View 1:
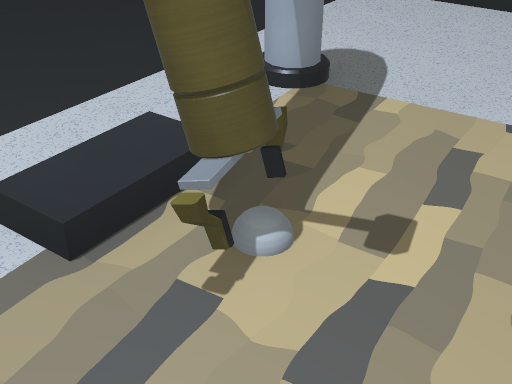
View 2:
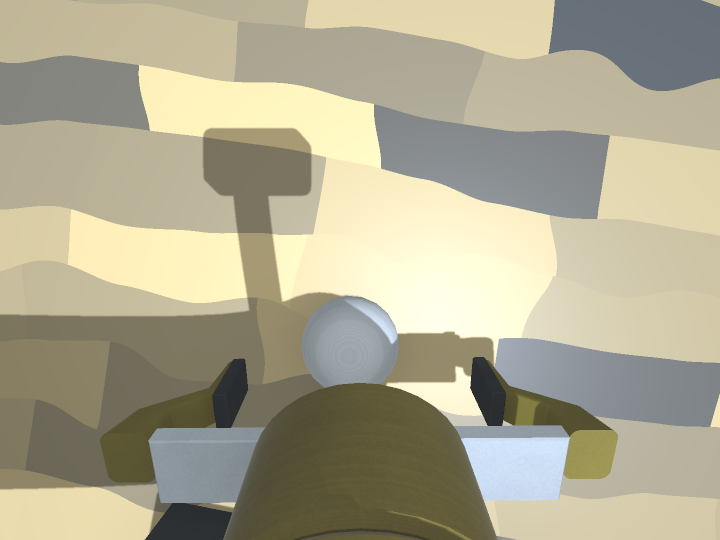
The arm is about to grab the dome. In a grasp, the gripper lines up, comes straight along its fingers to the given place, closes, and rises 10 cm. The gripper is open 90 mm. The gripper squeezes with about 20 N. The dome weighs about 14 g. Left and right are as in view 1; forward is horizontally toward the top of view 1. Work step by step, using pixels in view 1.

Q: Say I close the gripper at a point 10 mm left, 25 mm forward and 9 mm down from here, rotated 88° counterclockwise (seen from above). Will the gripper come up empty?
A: Open fingertips: [186, 186] and [296, 214]
Their height above the table: 17 mm
Way in: clear.
The fingers overlap it by 6 mm from their tips.
They meet a corner or a slope.
That's too steep for friction to hold.
Answer: Yes
